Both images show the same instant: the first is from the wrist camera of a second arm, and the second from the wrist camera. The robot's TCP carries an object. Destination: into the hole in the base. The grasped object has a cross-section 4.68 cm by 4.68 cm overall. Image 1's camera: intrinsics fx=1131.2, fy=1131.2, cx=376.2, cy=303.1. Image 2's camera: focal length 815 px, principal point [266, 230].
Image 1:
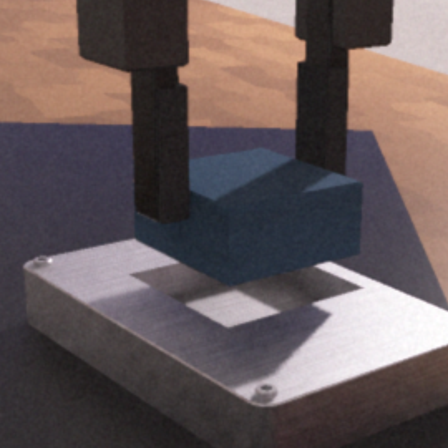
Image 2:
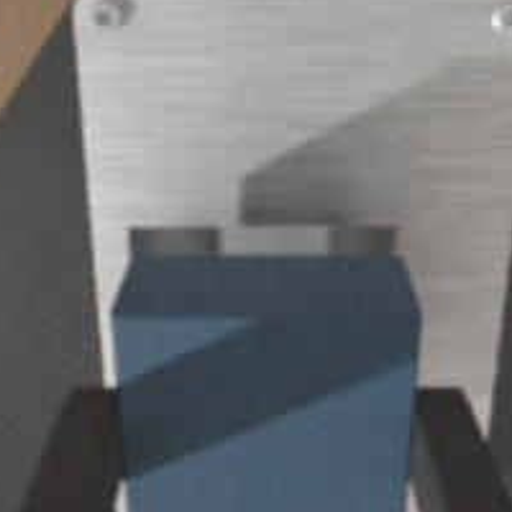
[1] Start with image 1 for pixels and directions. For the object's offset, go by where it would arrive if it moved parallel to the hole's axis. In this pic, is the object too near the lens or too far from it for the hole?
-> Too near
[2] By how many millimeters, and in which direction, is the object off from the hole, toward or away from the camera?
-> 1.5 mm toward the camera
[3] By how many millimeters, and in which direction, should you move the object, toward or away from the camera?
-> 1.5 mm away from the camera
